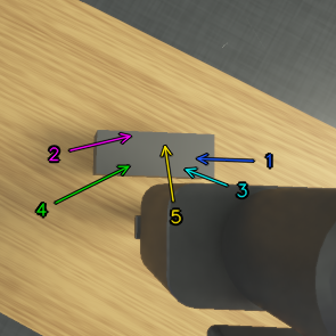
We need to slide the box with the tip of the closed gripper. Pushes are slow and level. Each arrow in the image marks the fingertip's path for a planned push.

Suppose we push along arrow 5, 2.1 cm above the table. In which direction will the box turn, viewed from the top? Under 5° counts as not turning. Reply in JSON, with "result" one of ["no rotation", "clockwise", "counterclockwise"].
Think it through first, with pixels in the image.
The push goes from [173, 201] to [165, 146].
In the image, it goes mostly up.
The center of mass is at [150, 155].
The push's line passes right of the center of mass.
Pushing up, right of the center of mass, turns it counterclockwise.
Answer: {"result": "counterclockwise"}
